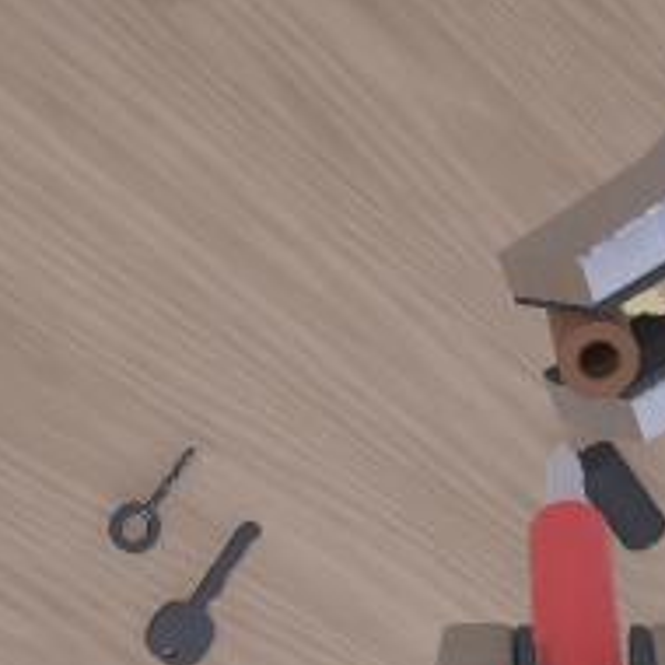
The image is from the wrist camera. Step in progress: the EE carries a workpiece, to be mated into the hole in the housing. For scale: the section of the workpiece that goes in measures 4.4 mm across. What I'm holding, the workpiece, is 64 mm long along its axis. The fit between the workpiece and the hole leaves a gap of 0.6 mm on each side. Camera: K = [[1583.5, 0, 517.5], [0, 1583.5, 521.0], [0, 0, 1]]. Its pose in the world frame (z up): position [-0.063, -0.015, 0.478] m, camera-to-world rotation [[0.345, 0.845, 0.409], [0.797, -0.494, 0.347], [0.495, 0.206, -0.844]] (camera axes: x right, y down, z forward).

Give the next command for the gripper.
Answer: Tilt the workpiece's back end 4° right and 6° towards the camera, pivoting on its tip. Move the workpiece 7 mm right. Then guide it straight in.
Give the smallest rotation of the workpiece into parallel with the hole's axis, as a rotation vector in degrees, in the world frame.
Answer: [-4, -5, -3]
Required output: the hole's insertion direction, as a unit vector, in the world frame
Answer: [0.00, 0.48, -0.88]
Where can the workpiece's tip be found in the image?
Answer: (561, 442)
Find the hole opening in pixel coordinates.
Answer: (598, 361)
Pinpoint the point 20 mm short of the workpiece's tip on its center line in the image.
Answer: (567, 526)
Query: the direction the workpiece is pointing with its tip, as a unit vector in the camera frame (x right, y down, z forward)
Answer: [-0.01, -0.52, 0.85]
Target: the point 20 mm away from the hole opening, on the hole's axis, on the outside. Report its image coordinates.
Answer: (613, 412)
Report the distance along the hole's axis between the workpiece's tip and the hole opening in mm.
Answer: 26 mm
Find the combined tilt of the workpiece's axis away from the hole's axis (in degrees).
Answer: 7
